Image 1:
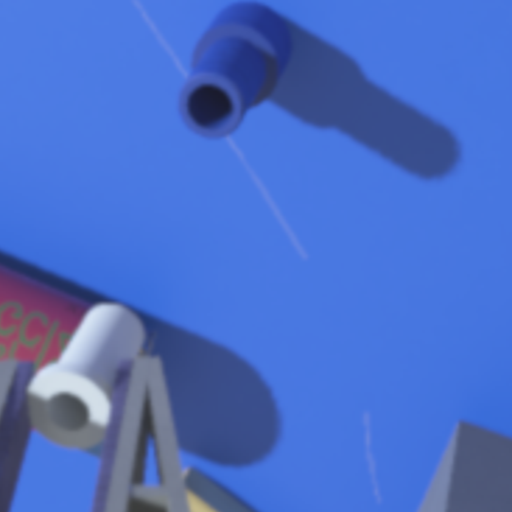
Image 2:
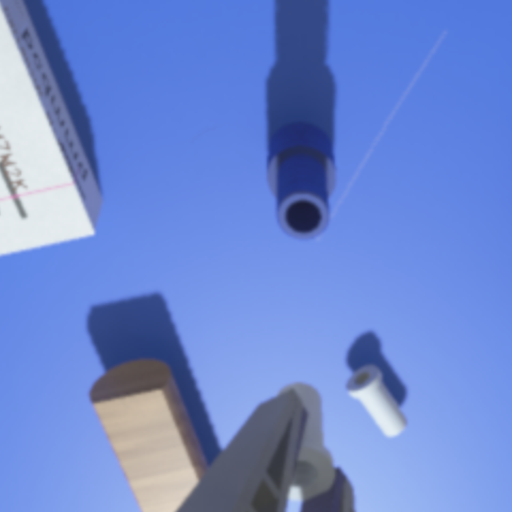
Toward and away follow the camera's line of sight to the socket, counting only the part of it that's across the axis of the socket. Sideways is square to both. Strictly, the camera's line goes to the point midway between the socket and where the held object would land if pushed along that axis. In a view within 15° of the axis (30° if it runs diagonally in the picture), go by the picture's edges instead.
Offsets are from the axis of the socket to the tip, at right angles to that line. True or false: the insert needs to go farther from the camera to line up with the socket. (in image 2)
True
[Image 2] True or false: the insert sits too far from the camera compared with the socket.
False
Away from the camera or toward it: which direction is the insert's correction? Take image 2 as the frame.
Away from the camera.
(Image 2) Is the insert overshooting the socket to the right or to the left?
left
